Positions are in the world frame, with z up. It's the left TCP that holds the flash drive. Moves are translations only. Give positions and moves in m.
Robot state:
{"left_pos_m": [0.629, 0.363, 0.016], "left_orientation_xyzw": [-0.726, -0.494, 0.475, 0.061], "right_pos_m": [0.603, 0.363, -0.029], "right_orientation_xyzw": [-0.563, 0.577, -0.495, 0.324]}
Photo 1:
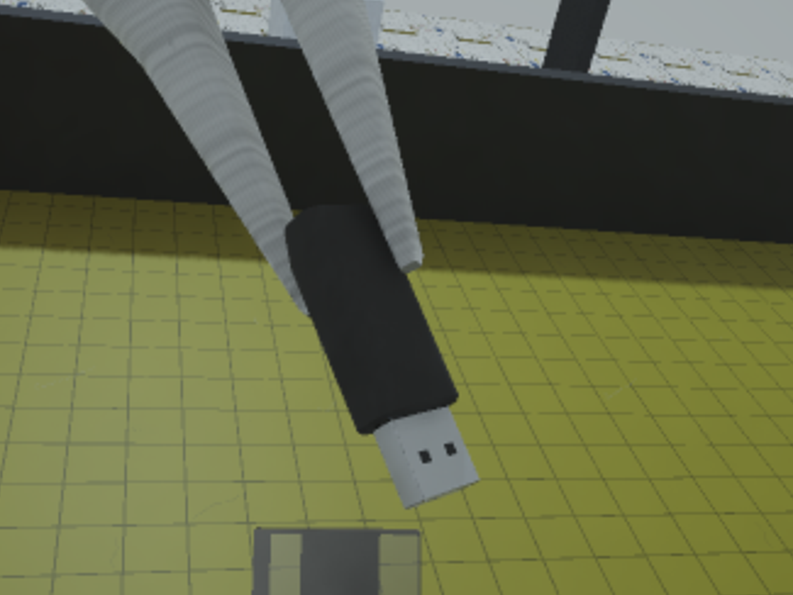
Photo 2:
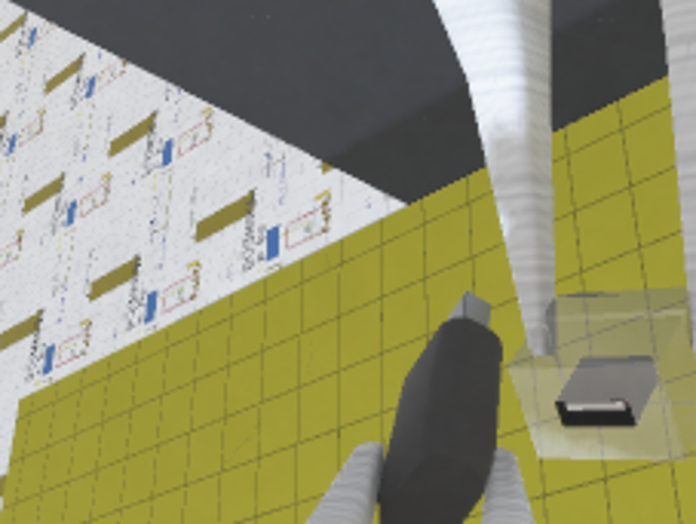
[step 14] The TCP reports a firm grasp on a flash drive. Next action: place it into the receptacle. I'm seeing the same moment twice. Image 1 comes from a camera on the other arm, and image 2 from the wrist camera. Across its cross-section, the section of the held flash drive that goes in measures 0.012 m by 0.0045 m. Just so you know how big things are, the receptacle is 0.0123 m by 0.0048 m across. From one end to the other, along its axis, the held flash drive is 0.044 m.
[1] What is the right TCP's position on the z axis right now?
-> -0.029 m
